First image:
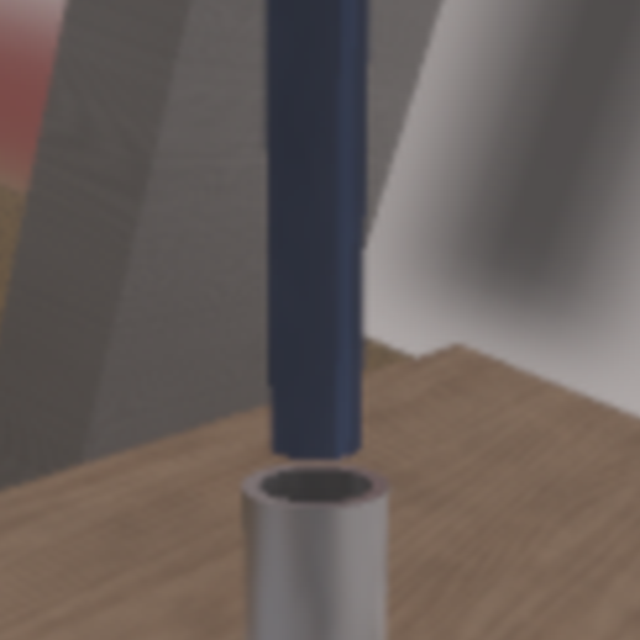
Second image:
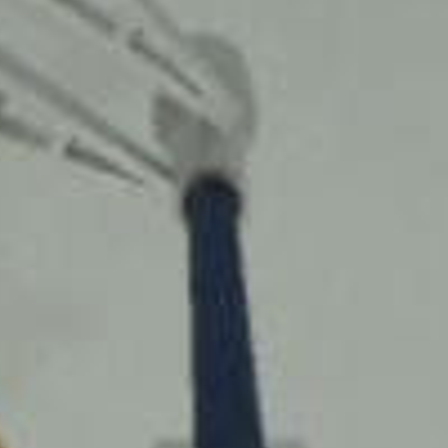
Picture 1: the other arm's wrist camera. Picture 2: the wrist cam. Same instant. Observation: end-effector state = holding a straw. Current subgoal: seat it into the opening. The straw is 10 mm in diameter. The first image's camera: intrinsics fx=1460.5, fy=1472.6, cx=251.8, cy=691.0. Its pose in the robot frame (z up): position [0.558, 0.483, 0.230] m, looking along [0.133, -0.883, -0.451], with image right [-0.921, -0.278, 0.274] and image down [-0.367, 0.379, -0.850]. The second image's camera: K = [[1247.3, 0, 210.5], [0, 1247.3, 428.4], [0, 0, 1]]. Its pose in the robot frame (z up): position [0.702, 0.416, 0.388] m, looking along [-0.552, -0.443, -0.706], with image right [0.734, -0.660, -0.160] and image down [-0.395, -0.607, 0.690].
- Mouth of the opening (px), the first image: x=315, y=484
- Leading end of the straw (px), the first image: x=315, y=447
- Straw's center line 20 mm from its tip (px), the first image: x=316, y=256
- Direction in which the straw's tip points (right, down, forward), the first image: [0.02, 0.90, 0.44]
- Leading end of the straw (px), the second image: x=212, y=213
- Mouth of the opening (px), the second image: x=211, y=206
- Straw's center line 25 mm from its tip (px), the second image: x=215, y=264
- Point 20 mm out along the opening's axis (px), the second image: x=214, y=244
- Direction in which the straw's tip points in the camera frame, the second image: [-0.03, -0.52, 0.86]
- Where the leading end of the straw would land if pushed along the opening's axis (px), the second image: x=211, y=206
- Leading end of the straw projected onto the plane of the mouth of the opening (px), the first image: x=315, y=484
